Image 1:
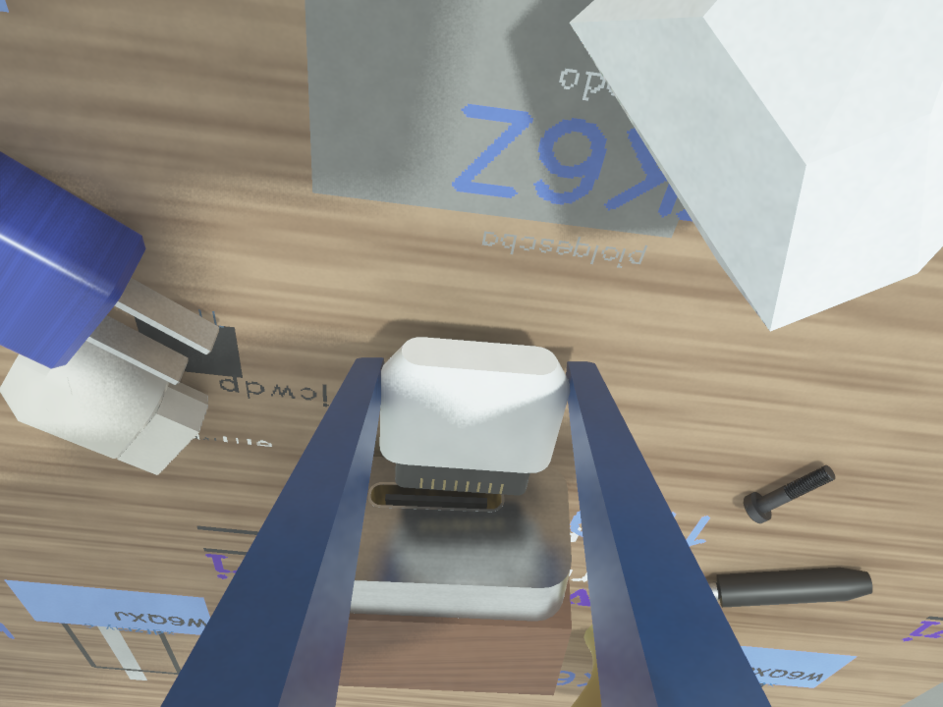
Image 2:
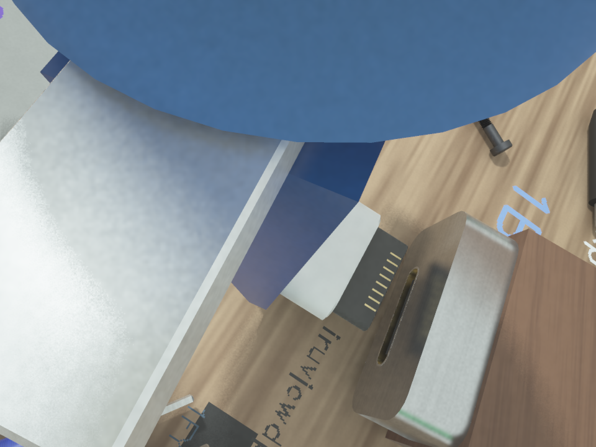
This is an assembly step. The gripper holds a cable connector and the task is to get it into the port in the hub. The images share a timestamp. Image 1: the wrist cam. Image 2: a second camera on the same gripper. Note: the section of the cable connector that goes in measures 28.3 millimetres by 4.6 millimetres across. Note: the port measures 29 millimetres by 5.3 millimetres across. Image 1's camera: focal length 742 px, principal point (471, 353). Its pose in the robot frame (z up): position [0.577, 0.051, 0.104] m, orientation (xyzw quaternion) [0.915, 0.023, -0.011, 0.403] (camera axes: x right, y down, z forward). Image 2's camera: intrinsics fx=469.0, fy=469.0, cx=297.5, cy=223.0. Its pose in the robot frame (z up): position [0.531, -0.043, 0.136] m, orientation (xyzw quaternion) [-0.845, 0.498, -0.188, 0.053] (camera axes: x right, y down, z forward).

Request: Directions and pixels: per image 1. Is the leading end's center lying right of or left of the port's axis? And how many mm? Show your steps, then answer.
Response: Leading end at (460, 483), port at (436, 496)
Gap along the axis ≈ 5.9 mm
Pushed straight in, it lands at (460, 497)
Its miss has a component of 24.7 px right
Scale that way ≈ 4.52 px/mm
Offset = 24.7 / 4.52 = 5.5 mm
So: 5.5 mm right
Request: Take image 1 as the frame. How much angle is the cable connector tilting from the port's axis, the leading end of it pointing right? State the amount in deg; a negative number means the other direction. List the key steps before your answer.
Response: Leading end at (460, 483)
30 mm back along its center line: (475, 389)
If it were straight, that would be at (460, 394)
The difference has a component of 14.5 px right
At about 5.36 px/mm, that's 14.5 / 5.36 = 2.7 mm
Its tail end leans asin(2.7 / 30) = 5° that way, so its leading end points left
So: -5
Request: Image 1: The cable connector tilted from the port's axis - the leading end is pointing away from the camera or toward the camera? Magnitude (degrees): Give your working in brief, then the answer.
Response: Leading end at (460, 483)
30 mm back along its center line: (475, 389)
If it were straight, that would be at (460, 394)
The difference has a component of 5.8 px away from the camera
At about 4.14 px/mm, that's 5.8 / 4.14 = 1.4 mm
Its tail end leans asin(1.4 / 30) = 3° that way, so its leading end points toward the camera
So: 3° toward
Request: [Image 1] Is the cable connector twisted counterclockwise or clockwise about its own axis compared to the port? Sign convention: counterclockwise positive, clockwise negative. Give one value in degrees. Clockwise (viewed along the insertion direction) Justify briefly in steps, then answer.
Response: Across its leading end, its midline runs from (395, 478) to (525, 487)
Matched to the port, that would run from (395, 477) to (525, 488)
So it's rolled about 1° counterclockwise
So: 1
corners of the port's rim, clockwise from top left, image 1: (373, 484), (501, 489), (500, 509), (369, 504)
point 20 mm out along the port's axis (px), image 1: (433, 443)
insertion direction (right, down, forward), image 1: [-0.01, 0.68, 0.74]
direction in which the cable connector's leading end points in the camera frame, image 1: [-0.10, 0.71, 0.70]
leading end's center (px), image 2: (386, 287)
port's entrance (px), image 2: (398, 314)
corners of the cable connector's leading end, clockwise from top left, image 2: (402, 248), (410, 244), (368, 330), (362, 332)
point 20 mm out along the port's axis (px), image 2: (335, 280)
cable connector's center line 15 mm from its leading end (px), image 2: (341, 258)
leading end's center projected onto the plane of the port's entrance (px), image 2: (404, 296)
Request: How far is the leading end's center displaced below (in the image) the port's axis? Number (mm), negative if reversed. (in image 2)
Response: -5.2
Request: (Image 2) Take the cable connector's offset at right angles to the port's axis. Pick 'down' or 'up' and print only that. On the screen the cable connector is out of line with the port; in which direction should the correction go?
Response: down
